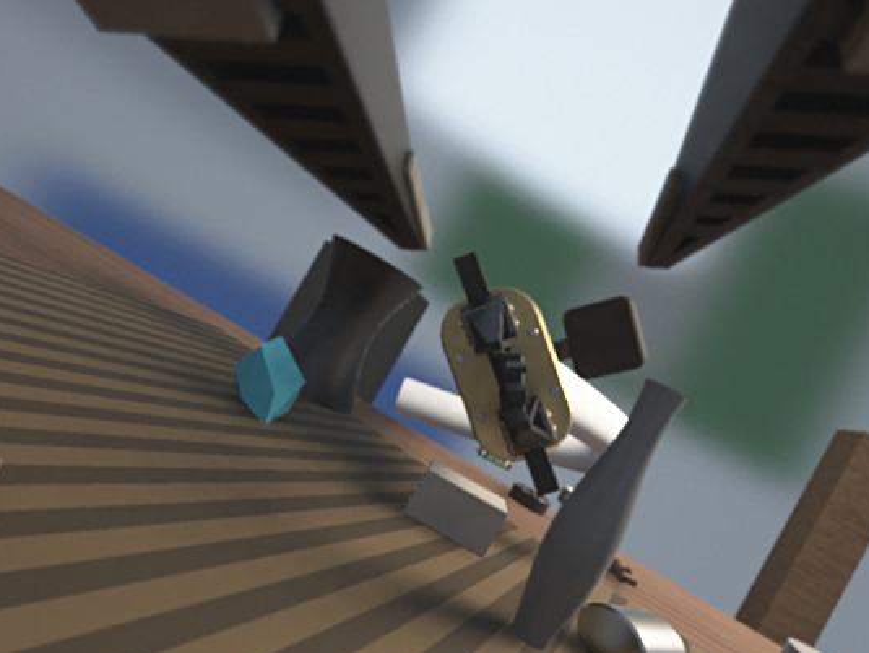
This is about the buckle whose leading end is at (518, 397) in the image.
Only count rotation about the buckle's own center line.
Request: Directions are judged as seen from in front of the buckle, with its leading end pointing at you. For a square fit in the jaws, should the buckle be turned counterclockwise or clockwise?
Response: Counterclockwise

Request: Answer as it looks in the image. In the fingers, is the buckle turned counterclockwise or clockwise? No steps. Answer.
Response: Clockwise

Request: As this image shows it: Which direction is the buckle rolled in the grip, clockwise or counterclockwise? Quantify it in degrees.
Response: Clockwise, 17.1 degrees

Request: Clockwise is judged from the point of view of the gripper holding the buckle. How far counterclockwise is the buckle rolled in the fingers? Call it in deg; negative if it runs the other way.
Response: 17.1
